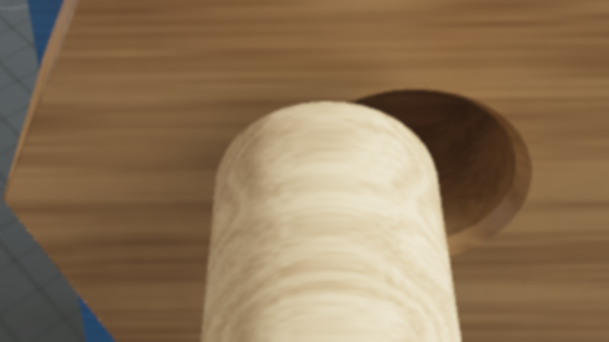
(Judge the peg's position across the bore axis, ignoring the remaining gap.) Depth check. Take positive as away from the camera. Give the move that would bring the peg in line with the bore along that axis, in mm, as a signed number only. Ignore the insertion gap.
+6.2
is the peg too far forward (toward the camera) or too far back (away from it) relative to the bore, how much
too far forward, 6.2 mm
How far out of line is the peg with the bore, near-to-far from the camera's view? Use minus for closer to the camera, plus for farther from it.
-6.2 mm
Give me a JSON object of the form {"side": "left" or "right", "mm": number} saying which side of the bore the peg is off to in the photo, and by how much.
{"side": "left", "mm": 12.4}
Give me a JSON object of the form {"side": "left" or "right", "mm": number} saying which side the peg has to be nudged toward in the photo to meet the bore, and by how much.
{"side": "right", "mm": 12.4}
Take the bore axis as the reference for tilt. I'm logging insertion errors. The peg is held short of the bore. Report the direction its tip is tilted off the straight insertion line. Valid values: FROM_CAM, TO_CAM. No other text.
FROM_CAM
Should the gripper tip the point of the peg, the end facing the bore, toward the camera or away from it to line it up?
Toward the camera
